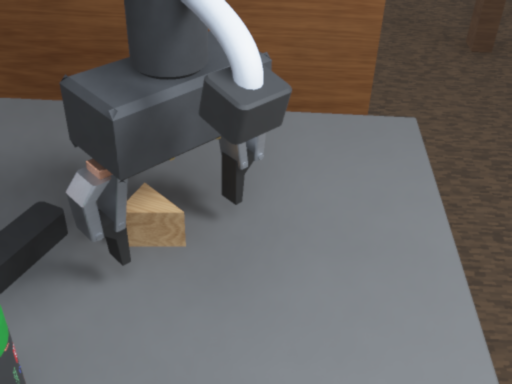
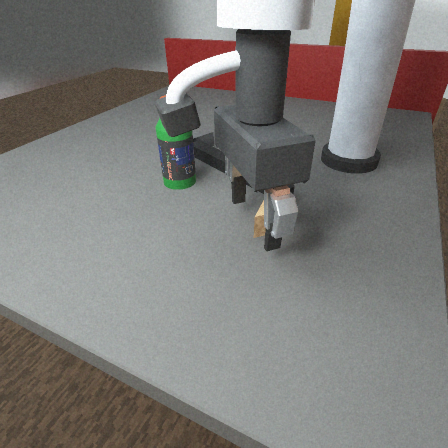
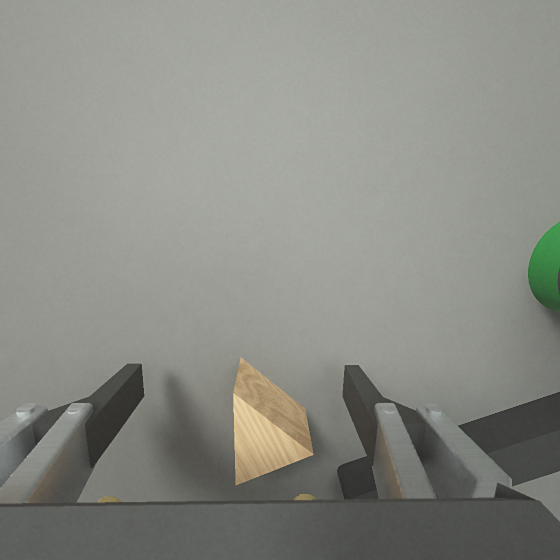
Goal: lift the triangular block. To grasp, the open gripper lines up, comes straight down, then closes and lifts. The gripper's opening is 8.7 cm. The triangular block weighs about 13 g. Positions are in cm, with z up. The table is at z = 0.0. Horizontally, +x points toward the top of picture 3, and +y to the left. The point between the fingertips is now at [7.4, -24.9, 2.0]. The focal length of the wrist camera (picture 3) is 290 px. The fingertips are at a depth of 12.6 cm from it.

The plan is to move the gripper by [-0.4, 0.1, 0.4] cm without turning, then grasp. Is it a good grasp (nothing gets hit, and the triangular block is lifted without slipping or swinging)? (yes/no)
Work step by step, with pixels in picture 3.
Open fingertips: [138, 393] and [343, 394]
Their height above the table: 2.3 cm
Way in: clear.
The fingers overlap it by 0.7 cm from their tips.
Width at the pads: 1.3 cm
Once gripped, the pads press on it about 25° from head-on.
Weight: about 13 g
Center of mass: [262, 420], 1.8 cm horizontally from the middle of where it's gripped
The pads can hold that.
Answer: yes

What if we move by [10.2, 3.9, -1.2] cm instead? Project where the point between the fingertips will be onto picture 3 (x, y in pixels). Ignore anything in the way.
[142, 133]

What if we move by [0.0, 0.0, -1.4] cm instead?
[246, 364]
